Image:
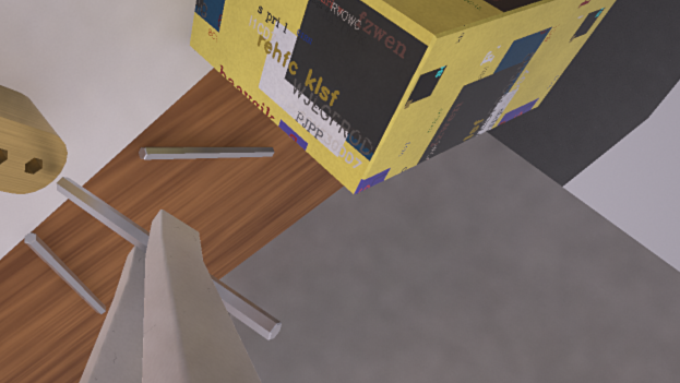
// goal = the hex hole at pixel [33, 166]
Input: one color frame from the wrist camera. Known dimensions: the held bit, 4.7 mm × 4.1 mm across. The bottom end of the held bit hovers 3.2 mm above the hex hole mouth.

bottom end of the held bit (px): x=62, y=183
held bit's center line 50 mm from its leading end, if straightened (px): x=163, y=320
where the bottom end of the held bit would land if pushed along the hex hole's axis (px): x=56, y=176
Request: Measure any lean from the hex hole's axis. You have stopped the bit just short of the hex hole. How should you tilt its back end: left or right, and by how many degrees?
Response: Left, 14°
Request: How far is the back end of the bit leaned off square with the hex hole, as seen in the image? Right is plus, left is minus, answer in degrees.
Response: 14°
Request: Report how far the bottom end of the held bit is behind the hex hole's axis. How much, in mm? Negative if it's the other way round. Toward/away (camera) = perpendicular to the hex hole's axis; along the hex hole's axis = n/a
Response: 8.1
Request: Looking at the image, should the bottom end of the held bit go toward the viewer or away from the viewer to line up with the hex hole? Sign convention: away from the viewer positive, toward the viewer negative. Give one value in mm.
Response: -8.1
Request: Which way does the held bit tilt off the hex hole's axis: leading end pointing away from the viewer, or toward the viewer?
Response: away
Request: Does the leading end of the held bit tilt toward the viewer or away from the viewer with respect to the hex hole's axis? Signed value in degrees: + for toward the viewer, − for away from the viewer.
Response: -5
